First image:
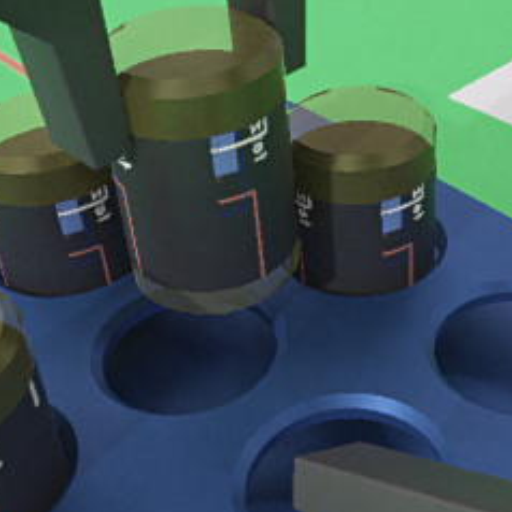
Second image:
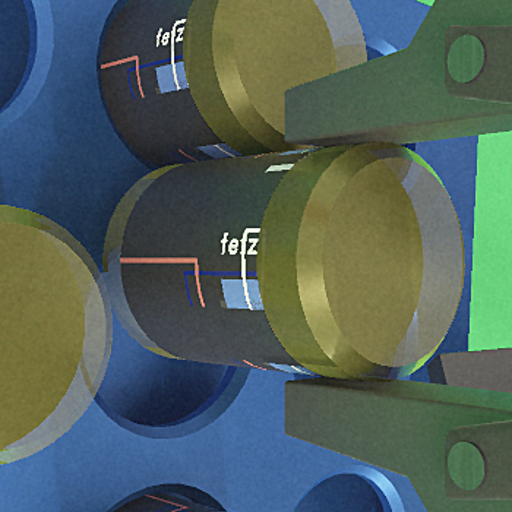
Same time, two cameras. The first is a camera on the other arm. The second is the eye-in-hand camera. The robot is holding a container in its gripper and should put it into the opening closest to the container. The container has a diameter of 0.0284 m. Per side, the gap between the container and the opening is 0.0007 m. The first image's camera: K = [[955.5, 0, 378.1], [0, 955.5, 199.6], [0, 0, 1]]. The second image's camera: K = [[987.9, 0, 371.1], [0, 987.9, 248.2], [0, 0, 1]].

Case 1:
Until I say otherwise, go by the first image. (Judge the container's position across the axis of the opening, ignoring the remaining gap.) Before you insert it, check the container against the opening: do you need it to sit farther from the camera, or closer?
Closer

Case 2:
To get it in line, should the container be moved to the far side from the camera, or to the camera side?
To the camera side, 9 mm.

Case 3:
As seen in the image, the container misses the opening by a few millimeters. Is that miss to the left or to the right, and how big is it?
To the right, 7 mm
